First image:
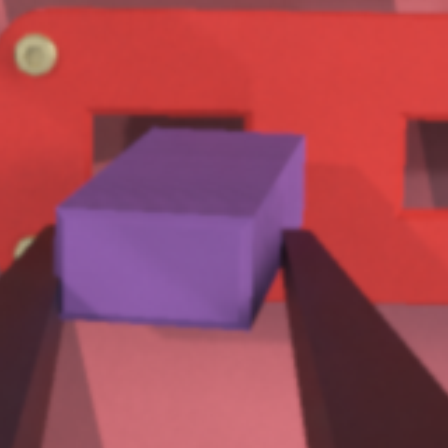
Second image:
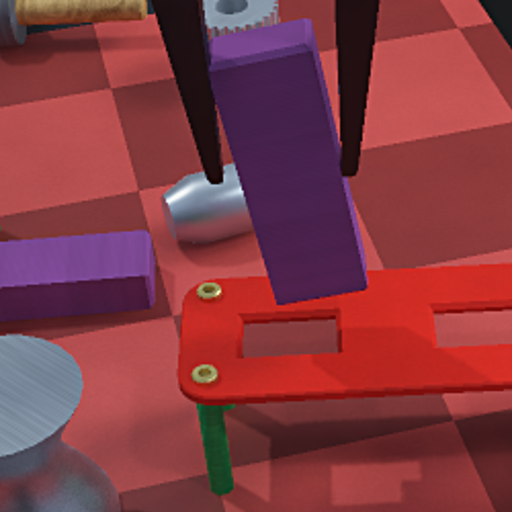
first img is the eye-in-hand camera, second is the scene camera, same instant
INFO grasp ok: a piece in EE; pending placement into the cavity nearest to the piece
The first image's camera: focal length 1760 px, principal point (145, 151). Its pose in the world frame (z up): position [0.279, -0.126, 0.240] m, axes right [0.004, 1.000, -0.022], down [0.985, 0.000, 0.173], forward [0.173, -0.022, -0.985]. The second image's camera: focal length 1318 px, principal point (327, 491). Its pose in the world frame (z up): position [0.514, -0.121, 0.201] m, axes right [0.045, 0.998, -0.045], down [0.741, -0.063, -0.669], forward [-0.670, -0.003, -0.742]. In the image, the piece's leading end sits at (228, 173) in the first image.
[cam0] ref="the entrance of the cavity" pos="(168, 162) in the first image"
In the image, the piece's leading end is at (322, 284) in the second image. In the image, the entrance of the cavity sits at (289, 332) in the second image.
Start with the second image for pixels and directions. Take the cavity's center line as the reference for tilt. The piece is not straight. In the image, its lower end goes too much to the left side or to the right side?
right
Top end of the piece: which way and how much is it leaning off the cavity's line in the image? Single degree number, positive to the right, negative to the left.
-9°
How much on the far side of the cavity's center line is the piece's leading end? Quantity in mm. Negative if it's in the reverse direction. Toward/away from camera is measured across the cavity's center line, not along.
0.6
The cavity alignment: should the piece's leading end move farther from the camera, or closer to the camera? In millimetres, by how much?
closer, 0.6 mm
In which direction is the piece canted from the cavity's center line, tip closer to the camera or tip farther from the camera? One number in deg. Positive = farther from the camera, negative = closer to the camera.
-1
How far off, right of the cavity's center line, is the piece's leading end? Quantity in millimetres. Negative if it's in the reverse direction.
7.1
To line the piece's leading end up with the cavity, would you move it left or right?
left
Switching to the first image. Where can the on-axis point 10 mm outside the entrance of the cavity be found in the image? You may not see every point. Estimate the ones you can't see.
(167, 177)
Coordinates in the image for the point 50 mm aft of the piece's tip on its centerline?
(152, 269)
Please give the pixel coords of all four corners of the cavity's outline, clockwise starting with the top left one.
(91, 115), (245, 117), (243, 209), (91, 206)
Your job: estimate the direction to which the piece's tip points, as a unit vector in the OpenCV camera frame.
[0.18, -0.16, 0.97]
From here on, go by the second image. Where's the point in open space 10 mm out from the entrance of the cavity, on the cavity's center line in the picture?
(285, 292)
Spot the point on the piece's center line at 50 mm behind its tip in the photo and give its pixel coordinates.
(259, 45)
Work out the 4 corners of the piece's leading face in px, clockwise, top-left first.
(282, 278), (361, 263), (363, 290), (283, 305)
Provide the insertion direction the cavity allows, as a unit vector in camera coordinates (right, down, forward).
[0.04, 0.67, 0.74]
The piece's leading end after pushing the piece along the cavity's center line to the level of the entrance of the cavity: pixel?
(325, 328)
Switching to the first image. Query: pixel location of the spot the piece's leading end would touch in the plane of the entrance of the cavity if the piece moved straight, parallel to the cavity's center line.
(226, 156)
